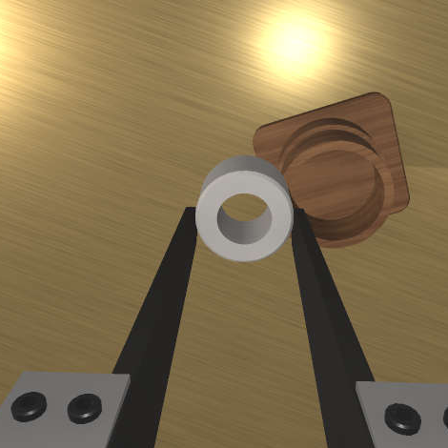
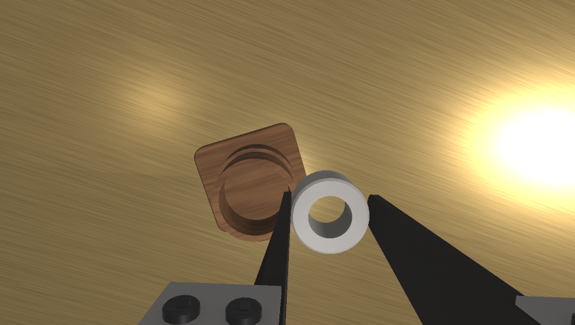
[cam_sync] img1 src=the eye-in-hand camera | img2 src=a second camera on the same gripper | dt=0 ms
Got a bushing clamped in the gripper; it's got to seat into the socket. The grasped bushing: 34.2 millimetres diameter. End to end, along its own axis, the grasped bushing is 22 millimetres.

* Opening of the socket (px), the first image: (335, 196)
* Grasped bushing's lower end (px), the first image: (244, 198)
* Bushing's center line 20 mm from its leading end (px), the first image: (244, 217)
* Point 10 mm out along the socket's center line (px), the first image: (337, 204)
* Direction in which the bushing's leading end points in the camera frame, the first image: [0.05, -0.39, 0.92]
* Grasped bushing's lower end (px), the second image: (325, 204)
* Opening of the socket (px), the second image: (255, 201)
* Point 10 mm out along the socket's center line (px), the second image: (254, 207)
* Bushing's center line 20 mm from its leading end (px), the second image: (329, 216)
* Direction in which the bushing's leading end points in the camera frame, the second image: [0.03, -0.14, 0.99]
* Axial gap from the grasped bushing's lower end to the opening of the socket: 5.7 mm
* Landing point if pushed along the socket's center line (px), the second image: (323, 200)
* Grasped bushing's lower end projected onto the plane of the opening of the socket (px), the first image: (246, 194)
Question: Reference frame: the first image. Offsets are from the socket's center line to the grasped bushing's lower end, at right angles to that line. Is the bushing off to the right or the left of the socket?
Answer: It's off to the left.
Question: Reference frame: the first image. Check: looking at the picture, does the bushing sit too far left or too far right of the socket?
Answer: Too far left
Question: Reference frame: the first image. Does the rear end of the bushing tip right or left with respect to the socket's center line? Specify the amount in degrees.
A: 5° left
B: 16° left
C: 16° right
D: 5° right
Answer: D
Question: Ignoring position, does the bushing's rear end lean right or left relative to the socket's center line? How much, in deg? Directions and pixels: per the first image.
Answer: Right, 5°
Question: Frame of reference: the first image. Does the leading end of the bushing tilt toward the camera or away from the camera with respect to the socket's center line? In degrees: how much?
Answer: Toward, 2°
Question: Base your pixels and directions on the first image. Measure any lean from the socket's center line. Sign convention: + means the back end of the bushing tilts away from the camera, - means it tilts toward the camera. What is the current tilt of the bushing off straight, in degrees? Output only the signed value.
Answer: +2
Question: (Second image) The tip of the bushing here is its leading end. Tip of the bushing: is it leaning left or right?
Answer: Right.
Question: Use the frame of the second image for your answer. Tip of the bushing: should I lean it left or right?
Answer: Left.
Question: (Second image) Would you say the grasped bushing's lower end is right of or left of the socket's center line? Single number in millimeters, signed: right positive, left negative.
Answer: 33.6
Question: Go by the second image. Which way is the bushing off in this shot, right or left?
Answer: It's off to the right.
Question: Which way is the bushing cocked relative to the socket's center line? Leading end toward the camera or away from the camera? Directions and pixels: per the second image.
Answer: Away
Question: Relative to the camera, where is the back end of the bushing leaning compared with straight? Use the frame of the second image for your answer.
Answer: Toward the camera
